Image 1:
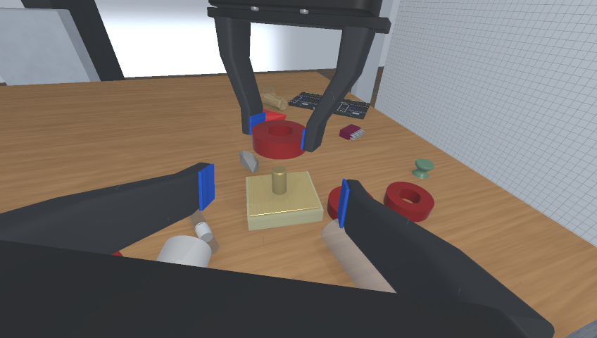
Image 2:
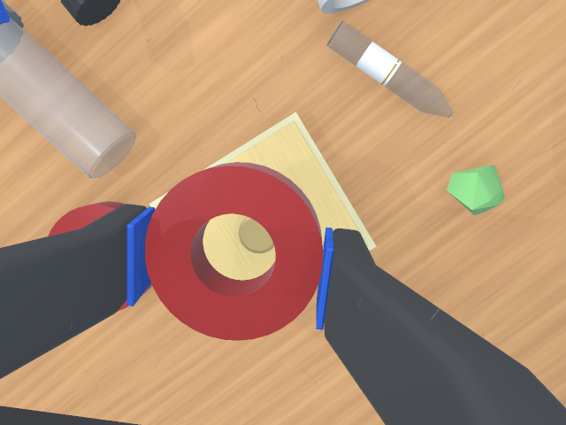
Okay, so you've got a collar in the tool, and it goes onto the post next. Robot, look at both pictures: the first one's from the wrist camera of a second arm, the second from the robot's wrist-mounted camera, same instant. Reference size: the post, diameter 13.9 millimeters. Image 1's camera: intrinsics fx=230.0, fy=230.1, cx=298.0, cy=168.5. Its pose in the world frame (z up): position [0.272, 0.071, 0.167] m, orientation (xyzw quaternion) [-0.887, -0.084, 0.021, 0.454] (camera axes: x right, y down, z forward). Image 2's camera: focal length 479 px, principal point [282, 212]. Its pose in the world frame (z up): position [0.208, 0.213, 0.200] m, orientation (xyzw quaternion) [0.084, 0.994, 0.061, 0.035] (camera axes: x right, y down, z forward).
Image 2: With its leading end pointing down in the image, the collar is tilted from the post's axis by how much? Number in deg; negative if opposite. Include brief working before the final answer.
Leading end at [241, 243]
10 mm back along its center line: [235, 252]
If it were straight, that would be at [235, 250]
The difference has a component of 1.7 px down in the image
At about 3.79 px/mm, that's 1.7 / 3.79 = 0.4 mm
Its rear end leans asin(0.4 / 10) = 2° that way, so its leading end points up in the image
So: -2
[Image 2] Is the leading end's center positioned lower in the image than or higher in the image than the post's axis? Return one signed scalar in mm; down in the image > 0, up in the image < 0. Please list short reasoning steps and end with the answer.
Leading end at [241, 243], post at [258, 233]
Gap along the axis ≈ 26.4 mm
Pushed straight on, it lands at [252, 228]
Its miss has a component of 5.7 px up in the image
Scale that way ≈ 2.95 px/mm
Offset = 5.7 / 2.95 = 1.9 mm
So: -1.9
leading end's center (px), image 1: [280, 145]
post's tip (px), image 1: [279, 169]
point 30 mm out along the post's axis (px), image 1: [278, 140]
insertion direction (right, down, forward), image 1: [-0.04, 0.81, 0.59]
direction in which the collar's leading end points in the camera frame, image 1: [-0.06, 0.83, 0.55]
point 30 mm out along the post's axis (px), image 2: [246, 252]
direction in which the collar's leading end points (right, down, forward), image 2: [0.06, -0.17, 0.98]
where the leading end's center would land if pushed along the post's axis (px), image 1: [280, 171]
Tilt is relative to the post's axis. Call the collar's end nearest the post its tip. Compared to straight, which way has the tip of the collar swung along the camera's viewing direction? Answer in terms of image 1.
Toward the camera
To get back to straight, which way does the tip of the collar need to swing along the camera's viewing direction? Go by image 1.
Away from the camera
